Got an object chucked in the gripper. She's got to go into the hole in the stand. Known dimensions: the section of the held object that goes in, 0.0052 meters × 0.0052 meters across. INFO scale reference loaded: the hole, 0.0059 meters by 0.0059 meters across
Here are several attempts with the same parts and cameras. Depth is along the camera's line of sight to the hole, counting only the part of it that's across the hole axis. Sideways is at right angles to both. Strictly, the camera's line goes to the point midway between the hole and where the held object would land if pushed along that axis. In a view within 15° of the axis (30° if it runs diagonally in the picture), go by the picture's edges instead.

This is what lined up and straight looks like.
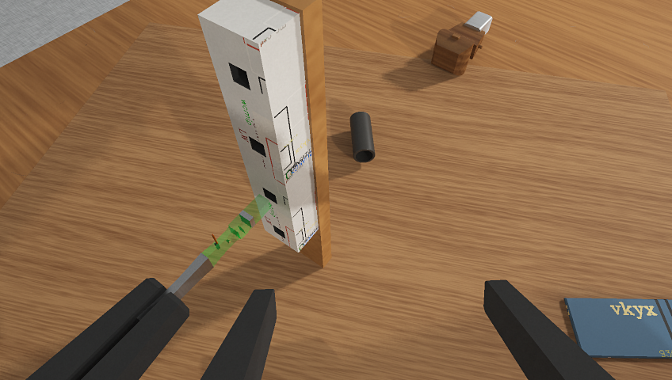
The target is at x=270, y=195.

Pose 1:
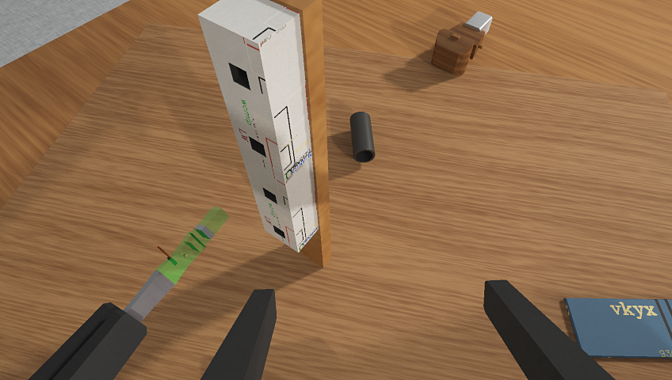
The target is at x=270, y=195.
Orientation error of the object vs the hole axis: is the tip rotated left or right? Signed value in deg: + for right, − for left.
-5
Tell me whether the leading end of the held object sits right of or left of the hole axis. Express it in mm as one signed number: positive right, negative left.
-8.7
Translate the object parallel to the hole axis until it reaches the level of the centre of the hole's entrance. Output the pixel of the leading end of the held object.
x=249, y=183
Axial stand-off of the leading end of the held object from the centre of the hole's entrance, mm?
15.4 mm

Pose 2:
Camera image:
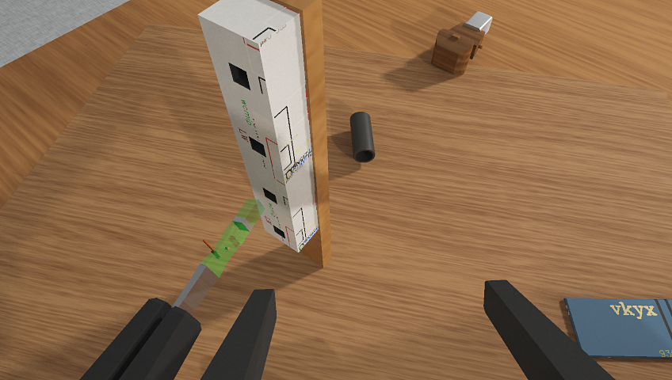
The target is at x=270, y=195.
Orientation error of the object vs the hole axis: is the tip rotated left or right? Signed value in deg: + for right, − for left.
-9
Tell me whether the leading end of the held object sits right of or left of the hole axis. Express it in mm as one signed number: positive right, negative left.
-1.5
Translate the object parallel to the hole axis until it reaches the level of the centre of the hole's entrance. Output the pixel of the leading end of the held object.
x=267, y=192
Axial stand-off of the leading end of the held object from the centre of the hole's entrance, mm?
6.0 mm

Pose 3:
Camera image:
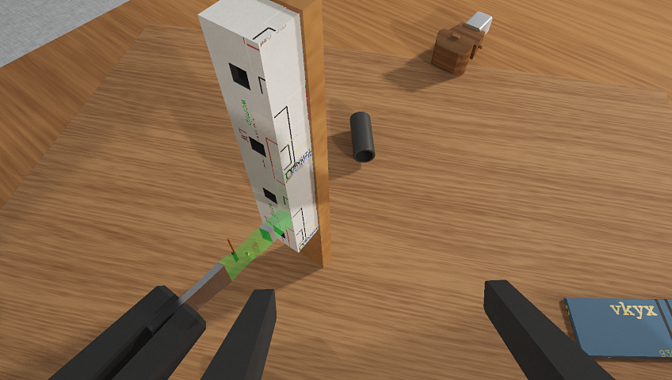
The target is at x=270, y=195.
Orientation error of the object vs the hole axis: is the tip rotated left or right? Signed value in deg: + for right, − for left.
5
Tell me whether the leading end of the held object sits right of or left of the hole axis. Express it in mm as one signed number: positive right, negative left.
9.7
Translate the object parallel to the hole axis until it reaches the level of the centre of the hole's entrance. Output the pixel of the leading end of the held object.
x=292, y=209
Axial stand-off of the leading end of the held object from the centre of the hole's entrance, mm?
3.6 mm

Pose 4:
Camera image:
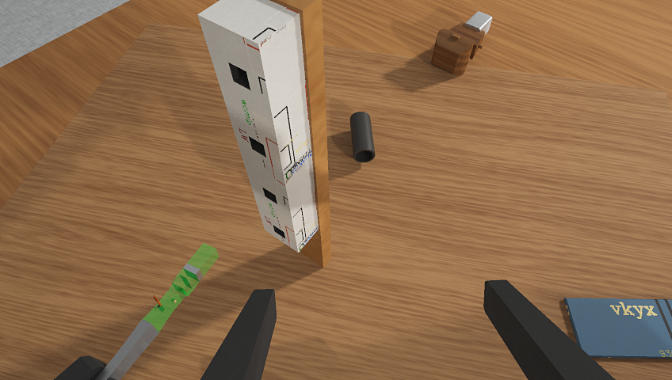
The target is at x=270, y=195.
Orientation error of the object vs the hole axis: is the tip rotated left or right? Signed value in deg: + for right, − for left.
-6
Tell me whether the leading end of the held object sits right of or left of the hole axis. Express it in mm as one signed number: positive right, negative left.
-1.5
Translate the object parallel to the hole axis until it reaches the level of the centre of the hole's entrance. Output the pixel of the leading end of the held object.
x=267, y=192
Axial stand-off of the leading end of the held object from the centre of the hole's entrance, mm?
29.3 mm

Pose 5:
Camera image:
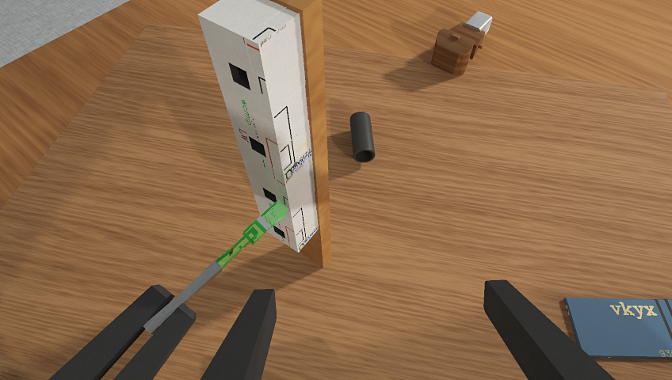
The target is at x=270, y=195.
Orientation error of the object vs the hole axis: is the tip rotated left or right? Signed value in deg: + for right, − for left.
4
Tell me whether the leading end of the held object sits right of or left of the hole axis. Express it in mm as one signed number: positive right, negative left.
6.0
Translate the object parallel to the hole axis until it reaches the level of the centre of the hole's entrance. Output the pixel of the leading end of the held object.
x=288, y=200
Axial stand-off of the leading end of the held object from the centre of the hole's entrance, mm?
3.2 mm

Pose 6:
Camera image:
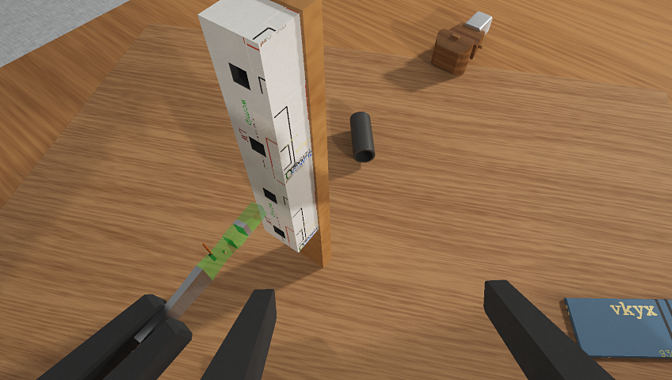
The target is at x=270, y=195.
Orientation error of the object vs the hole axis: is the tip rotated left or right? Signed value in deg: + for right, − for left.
-4
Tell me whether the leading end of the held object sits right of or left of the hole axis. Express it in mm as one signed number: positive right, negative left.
0.3
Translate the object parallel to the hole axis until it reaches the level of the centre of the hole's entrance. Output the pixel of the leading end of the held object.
x=271, y=195
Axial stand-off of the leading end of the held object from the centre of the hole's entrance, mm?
7.0 mm

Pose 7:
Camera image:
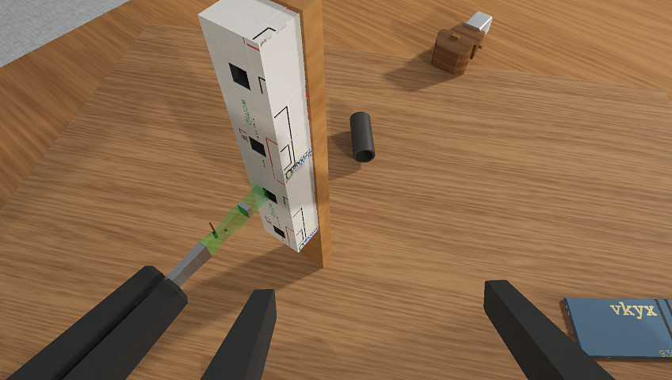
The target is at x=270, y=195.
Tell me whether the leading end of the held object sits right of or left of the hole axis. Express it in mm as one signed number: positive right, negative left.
-3.0
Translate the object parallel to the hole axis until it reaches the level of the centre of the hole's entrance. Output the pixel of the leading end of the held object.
x=263, y=191
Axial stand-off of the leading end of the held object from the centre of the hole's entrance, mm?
0.2 mm
